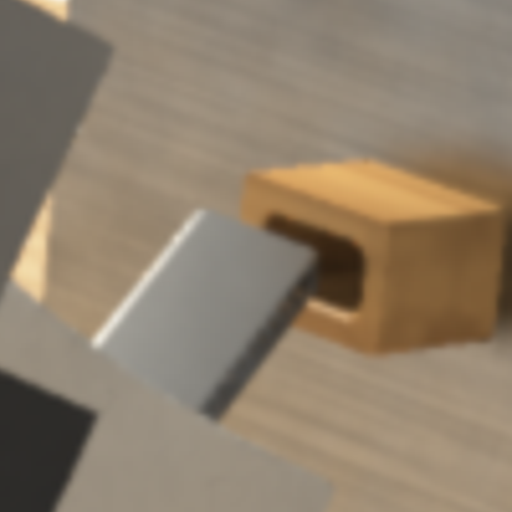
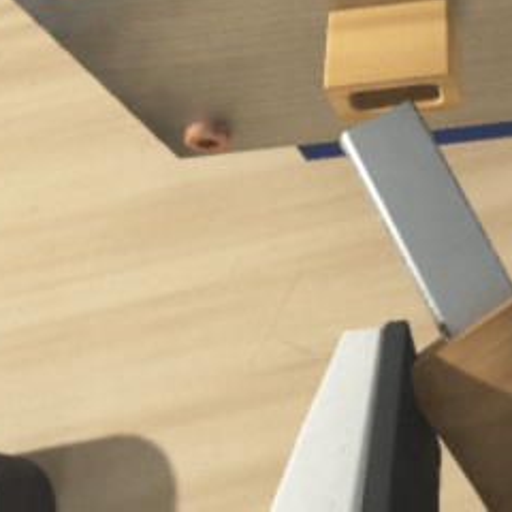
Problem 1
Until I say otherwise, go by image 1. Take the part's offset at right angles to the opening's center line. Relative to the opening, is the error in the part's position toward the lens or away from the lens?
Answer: Away from the lens
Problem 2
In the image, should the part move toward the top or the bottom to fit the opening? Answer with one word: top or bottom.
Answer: bottom
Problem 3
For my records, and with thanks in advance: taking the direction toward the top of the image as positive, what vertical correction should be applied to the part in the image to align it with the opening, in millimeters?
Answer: -1.0 mm
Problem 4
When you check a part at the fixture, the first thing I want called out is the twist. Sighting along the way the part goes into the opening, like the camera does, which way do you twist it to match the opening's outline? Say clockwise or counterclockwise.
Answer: counterclockwise
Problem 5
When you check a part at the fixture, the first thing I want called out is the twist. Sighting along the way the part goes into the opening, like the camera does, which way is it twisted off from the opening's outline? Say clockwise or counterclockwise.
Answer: clockwise
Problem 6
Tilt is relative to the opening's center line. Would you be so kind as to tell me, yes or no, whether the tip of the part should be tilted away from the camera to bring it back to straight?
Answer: No
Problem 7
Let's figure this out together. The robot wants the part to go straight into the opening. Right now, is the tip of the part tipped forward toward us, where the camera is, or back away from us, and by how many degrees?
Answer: Back away from us, 17 degrees.
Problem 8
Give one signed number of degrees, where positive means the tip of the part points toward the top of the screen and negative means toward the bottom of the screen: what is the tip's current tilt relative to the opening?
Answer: 29
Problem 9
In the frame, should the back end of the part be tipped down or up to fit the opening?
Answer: up
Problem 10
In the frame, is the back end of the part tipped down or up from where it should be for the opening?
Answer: down
